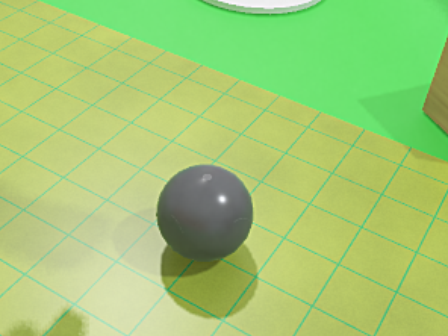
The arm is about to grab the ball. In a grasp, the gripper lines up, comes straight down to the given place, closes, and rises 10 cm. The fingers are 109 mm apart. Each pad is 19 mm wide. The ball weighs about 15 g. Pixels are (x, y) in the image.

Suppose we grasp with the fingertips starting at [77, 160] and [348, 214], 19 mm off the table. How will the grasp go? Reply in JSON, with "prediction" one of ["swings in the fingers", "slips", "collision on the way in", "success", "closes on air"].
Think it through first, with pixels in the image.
Way in: clear.
The fingers overlap it by 17 mm from their tips.
Width at the pads: 35 mm
Once gripped, the pads press on it about 15° from head-on.
Weight: about 15 g
Center of mass: [205, 212], 11 mm horizontally from the middle of where it's gripped
The pads can hold that.
Answer: {"prediction": "success"}
